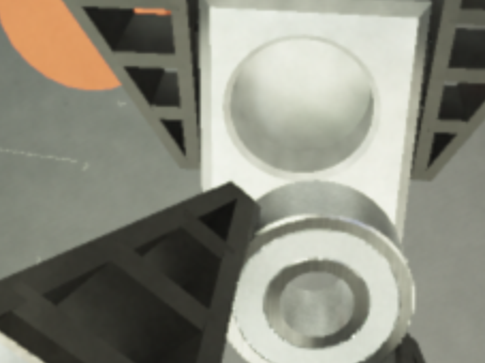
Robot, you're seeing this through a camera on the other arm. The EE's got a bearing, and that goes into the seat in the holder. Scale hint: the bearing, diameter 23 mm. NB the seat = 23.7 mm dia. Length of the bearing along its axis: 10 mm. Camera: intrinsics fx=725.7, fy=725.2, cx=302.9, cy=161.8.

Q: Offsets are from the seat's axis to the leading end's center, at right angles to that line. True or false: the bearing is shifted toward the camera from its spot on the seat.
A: False
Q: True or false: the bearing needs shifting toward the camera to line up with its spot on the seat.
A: True
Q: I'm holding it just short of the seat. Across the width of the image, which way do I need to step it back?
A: To the left.
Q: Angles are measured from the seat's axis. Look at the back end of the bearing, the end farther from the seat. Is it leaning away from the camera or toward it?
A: Toward it
